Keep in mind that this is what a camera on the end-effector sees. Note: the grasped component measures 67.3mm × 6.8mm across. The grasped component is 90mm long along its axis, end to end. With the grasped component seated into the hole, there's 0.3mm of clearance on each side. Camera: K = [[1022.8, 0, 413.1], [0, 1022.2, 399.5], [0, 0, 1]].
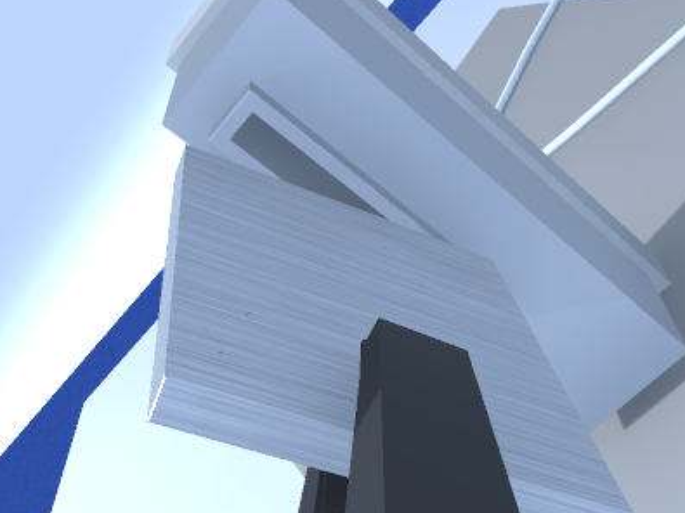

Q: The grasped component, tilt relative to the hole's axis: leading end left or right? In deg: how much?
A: 5 degrees left

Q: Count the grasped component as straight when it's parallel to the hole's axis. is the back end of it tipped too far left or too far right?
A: right

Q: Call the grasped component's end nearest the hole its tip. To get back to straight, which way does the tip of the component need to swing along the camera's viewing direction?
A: Toward the camera

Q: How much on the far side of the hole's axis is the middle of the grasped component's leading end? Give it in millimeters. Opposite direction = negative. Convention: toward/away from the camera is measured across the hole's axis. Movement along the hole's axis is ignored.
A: -5.9

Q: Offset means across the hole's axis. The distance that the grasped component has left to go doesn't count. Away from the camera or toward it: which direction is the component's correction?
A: Away from the camera.

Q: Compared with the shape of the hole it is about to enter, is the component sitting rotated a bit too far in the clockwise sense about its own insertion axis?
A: No

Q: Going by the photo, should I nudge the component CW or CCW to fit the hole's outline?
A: Nudge it 17° CW.

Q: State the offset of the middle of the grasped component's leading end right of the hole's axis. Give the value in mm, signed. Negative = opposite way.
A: -5.9

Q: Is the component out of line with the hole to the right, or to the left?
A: left
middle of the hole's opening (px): (369, 225)
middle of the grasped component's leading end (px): (340, 219)
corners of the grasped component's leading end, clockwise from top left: (185, 143), (491, 258), (477, 286), (174, 175)
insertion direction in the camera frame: [-0.09, -0.59, 0.80]
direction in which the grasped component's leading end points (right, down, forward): [-0.16, -0.52, 0.84]
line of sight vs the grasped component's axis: 22 degrees
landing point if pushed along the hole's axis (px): (339, 202)
